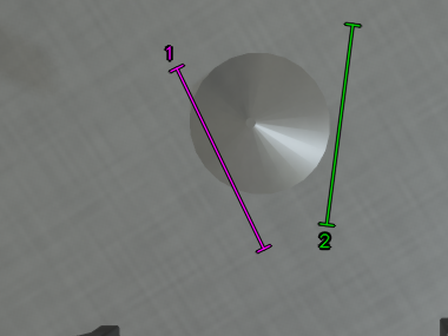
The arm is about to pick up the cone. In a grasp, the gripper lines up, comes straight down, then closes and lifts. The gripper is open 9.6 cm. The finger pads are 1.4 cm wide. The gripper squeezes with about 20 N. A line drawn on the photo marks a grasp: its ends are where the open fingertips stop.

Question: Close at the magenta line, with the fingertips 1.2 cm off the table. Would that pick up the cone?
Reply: No
